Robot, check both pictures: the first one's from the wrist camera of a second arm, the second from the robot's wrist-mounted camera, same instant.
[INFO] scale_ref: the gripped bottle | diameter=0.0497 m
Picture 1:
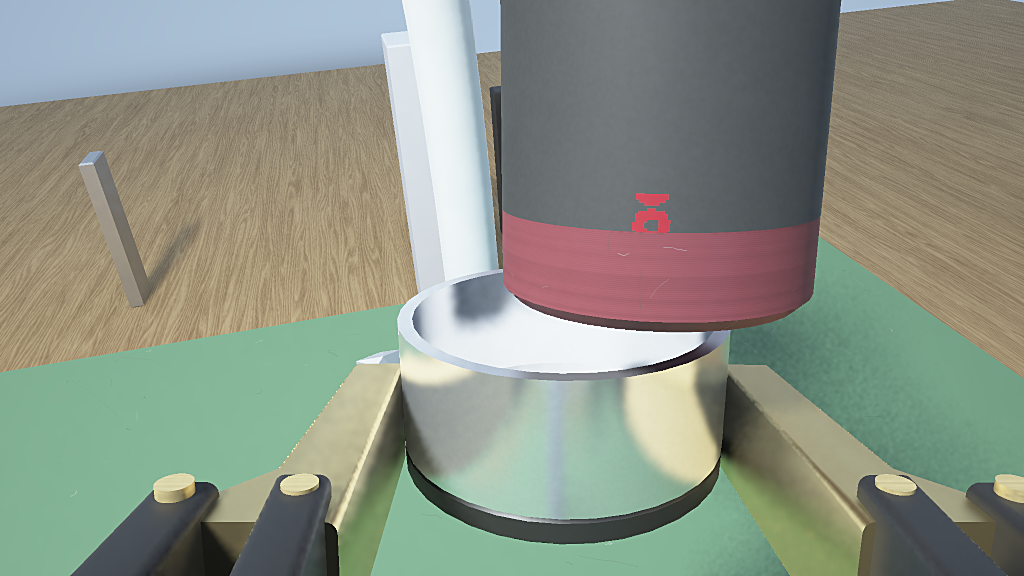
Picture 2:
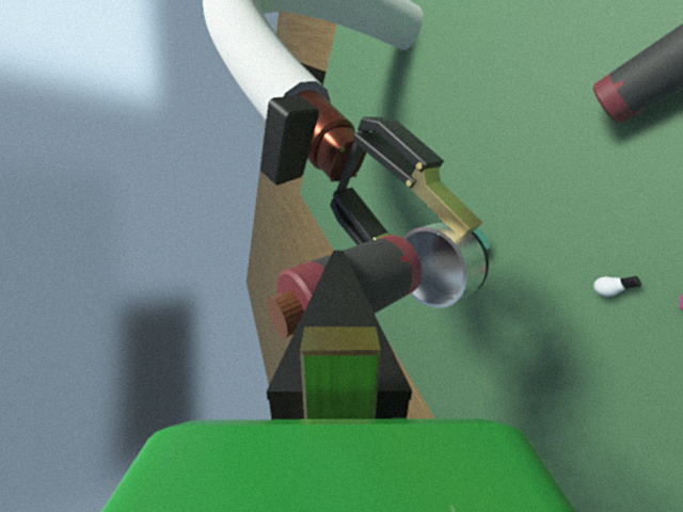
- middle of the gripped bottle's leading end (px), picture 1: [651, 290]
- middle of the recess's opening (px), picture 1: [562, 310]
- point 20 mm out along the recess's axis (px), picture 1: [562, 208]
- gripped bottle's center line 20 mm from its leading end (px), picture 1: [656, 170]
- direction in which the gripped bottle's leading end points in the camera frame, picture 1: [0.00, 0.97, 0.23]
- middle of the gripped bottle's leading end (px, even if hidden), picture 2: [397, 264]
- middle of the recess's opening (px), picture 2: [427, 268]
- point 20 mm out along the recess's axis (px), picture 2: [409, 274]
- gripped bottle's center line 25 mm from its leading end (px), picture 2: [375, 274]
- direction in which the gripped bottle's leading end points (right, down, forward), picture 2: [0.77, -0.27, 0.57]
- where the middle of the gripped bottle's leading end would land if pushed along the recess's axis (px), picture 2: [405, 261]
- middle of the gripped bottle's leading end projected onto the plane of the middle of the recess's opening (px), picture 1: [649, 342]

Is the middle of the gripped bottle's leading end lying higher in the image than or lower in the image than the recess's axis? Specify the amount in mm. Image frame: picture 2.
higher, 10.6 mm

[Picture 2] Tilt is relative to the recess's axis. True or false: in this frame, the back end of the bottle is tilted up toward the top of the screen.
False

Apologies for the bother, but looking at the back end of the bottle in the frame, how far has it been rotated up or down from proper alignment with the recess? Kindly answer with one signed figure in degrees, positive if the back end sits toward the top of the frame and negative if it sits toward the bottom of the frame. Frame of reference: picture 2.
-4°

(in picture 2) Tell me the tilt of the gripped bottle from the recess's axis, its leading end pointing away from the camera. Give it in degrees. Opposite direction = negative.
1

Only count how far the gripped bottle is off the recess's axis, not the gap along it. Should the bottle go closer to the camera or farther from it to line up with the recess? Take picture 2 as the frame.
Closer

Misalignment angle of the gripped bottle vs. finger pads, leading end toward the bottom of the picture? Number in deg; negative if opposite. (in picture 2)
-3

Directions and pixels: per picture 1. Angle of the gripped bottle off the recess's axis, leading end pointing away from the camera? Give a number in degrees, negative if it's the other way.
-4

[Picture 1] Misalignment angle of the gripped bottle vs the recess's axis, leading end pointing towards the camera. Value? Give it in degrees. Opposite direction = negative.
4

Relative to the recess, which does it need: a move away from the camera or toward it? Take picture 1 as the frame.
away
